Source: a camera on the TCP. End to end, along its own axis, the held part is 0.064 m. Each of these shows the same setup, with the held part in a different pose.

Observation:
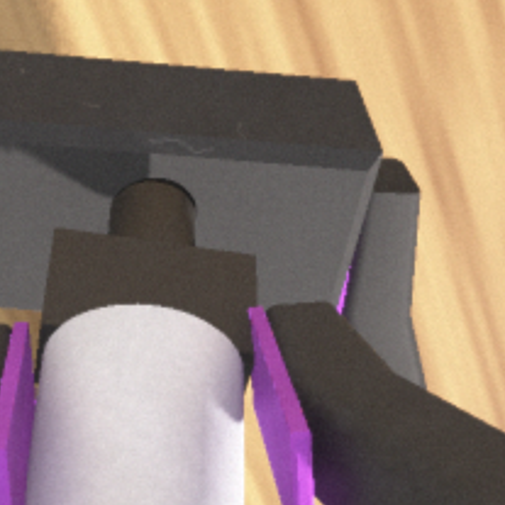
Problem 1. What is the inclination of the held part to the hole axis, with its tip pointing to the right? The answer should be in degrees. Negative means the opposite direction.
7
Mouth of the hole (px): [152, 213]
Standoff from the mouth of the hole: 3.7 mm

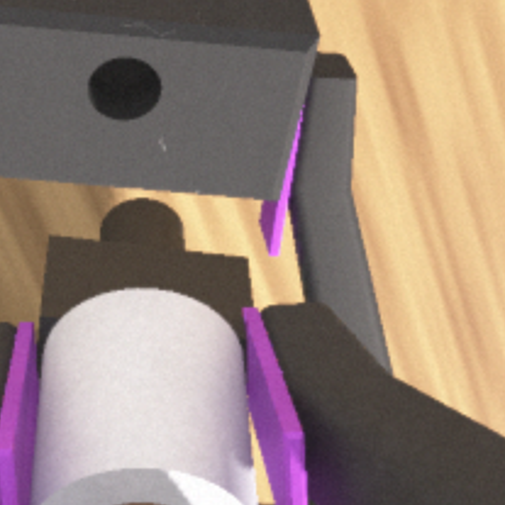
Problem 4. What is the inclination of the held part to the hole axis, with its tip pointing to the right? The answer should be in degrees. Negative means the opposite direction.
2
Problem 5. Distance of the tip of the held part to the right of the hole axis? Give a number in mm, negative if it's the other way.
1.0
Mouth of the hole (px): [124, 89]
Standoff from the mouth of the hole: 29.6 mm

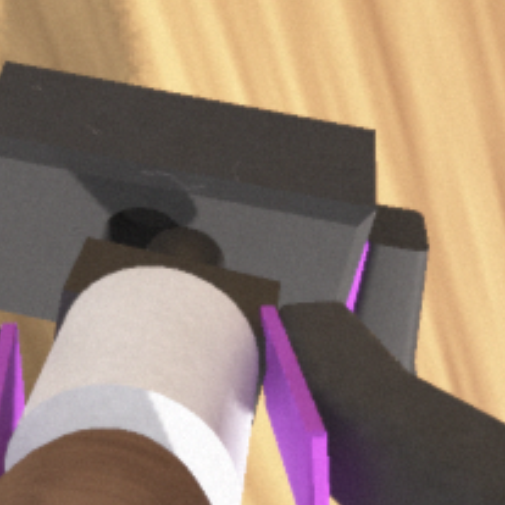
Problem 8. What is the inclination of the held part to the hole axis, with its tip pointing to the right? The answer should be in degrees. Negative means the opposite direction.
3
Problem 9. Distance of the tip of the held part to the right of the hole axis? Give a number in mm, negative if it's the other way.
4.7
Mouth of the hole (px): [143, 241]
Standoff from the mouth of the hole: 3.4 mm

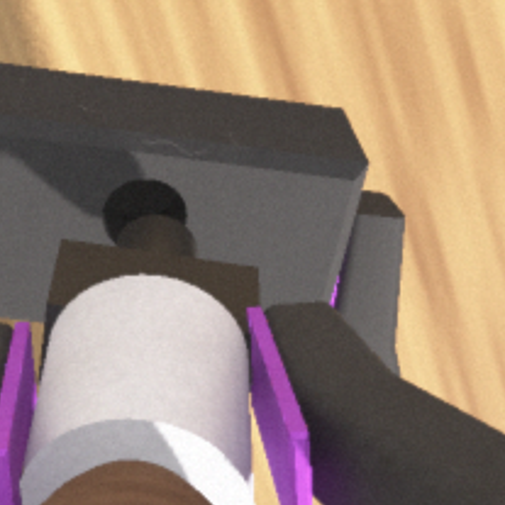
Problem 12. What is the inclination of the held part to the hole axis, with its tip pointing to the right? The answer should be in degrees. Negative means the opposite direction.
6
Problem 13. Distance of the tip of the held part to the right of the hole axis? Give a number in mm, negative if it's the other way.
0.9
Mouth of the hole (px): [144, 216]
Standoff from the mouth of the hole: 5.0 mm

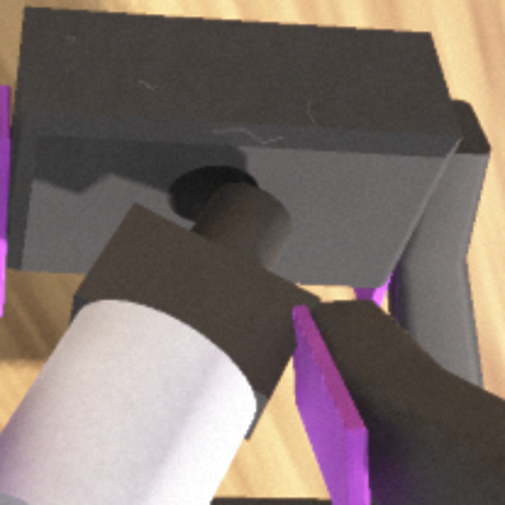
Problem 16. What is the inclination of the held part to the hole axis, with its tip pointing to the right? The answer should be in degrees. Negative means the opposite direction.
30
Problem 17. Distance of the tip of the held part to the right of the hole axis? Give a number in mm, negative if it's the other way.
3.6
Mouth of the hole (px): [213, 195]
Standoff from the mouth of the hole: 2.2 mm
